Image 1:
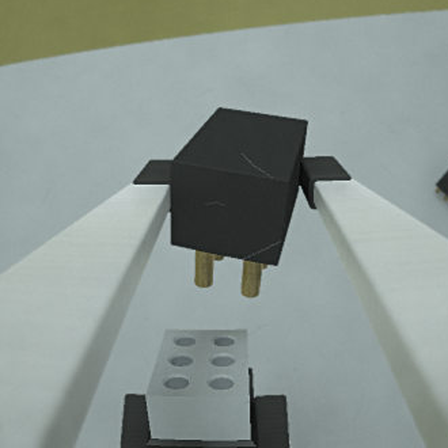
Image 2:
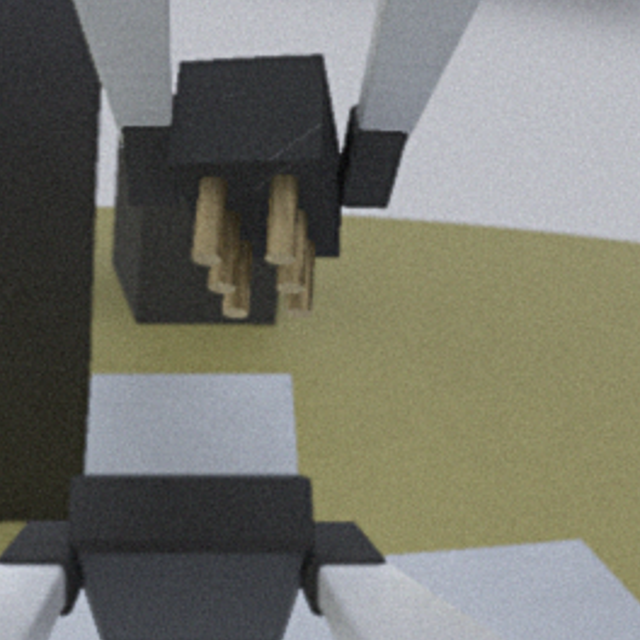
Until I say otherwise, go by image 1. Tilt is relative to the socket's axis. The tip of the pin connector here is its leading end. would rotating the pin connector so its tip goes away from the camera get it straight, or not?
no
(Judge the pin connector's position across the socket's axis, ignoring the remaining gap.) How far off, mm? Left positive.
-11.1 mm
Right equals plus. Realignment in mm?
-11.1 mm
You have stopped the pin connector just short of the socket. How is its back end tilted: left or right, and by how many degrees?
Right, 4°
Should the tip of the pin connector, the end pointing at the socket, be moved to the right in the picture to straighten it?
Yes
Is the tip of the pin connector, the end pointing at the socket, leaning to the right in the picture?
No
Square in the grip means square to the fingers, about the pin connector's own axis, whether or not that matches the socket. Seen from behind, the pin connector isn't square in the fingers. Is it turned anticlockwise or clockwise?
clockwise
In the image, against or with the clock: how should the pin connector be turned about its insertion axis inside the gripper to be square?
against the clock
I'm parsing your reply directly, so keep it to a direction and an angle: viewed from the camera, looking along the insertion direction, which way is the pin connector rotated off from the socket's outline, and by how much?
clockwise 13°
